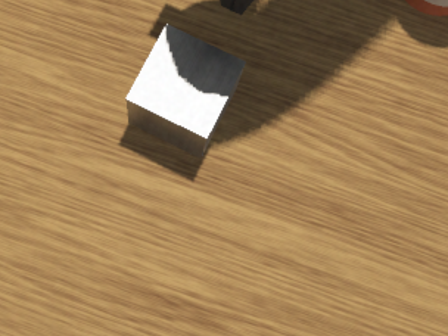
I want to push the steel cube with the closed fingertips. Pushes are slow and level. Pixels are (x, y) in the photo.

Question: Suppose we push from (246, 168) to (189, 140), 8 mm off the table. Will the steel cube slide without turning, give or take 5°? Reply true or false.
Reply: false
